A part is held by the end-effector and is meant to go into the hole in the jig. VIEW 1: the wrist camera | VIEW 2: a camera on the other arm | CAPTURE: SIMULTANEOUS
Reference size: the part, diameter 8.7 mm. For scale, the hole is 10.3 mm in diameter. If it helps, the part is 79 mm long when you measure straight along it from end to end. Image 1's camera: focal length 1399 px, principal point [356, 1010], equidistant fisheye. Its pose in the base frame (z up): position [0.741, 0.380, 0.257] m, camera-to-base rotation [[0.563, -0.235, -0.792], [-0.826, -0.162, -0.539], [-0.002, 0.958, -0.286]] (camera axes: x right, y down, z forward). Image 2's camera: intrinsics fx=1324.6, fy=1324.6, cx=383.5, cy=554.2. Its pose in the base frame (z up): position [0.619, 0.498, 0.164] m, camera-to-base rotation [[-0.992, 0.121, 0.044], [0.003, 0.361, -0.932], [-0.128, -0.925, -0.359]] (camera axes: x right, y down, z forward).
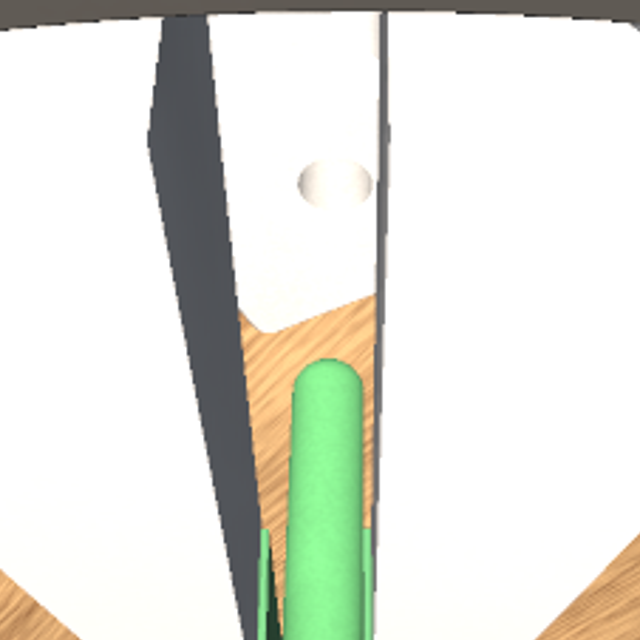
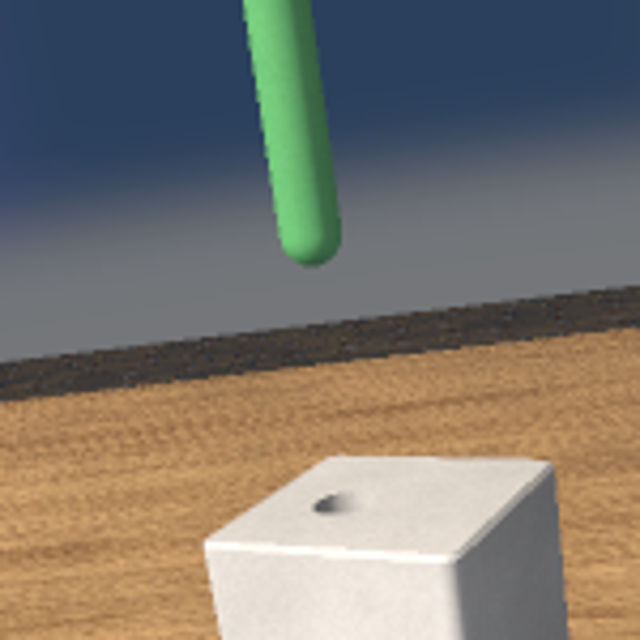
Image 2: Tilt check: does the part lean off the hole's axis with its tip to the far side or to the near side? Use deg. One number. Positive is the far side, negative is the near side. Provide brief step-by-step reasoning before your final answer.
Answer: If it were straight, the part would be seen about 82° from end-on
It's seen about 81° from end-on
Its back end leans 82 - 81 = 1° to the near side, so its tip points to the far side
Answer: 1
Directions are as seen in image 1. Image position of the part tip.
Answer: [329, 368]
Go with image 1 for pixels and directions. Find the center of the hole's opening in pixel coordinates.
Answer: [335, 184]
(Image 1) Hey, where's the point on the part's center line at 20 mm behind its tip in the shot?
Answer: [325, 493]
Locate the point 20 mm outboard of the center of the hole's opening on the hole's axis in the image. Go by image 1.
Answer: [333, 280]
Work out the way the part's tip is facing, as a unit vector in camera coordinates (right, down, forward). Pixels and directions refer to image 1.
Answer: [0.01, -0.96, 0.29]
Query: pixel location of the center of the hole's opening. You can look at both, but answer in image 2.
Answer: [346, 502]
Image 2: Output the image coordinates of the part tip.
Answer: [315, 265]
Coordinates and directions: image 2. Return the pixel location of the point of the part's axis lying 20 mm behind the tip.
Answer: [293, 117]
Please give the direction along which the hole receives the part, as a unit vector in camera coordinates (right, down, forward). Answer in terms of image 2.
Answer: [0.13, 0.92, 0.36]
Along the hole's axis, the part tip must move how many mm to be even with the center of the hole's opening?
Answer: 35.5 mm
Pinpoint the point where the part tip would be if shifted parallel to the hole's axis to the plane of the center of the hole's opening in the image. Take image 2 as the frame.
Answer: [350, 502]
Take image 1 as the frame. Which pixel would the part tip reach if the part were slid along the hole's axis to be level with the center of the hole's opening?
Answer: [332, 187]
